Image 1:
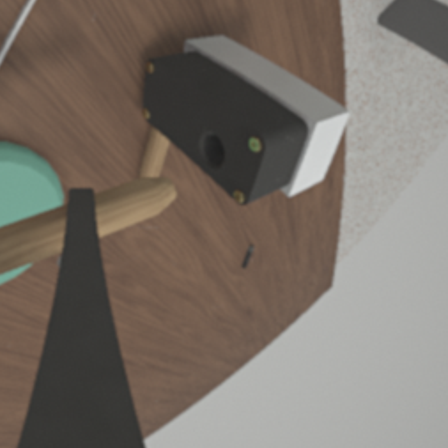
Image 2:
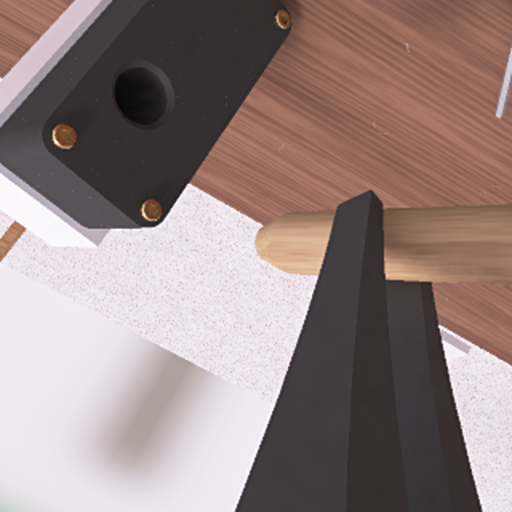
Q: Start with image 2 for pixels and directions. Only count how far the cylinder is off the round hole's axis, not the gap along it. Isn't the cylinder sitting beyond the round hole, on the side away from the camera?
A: No
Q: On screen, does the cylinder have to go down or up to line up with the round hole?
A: Up
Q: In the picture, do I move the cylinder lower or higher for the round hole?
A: Move it higher in the picture.
